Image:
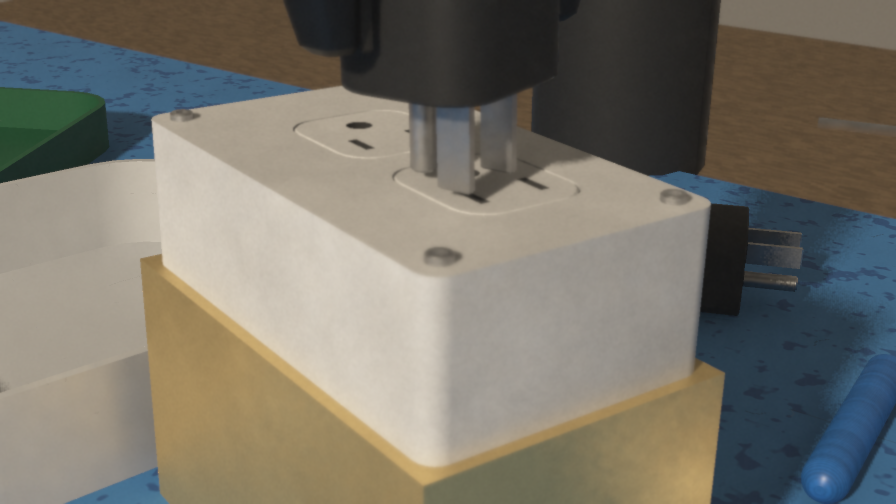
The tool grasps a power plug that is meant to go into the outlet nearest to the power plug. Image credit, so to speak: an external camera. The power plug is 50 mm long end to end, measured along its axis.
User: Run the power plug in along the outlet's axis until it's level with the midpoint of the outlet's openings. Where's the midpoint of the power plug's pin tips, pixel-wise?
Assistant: (452, 186)
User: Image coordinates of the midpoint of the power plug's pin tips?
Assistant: (452, 175)
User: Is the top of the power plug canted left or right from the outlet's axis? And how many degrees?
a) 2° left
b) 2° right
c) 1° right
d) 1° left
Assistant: a
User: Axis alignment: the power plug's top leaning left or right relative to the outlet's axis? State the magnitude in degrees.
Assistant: 2° left
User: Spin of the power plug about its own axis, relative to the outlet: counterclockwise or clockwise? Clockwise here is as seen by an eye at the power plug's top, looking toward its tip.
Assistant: Counterclockwise
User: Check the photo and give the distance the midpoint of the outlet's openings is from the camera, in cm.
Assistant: 21.3 cm
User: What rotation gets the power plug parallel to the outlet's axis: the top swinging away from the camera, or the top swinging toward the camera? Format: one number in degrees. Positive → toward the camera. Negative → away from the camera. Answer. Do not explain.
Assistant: 0
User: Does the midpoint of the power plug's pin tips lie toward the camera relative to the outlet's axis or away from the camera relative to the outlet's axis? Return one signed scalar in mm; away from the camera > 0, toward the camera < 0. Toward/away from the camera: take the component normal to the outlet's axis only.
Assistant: -3.0
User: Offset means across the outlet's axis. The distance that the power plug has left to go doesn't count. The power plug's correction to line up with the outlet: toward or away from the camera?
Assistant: Away
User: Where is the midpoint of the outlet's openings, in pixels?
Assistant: (485, 182)
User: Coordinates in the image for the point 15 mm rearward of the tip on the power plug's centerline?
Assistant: (451, 88)
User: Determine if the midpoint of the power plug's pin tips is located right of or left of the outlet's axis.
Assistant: Left
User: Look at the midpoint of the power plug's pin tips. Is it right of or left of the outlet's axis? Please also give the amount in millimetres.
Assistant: 5.6 mm left
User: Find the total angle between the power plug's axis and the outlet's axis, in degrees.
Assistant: 2
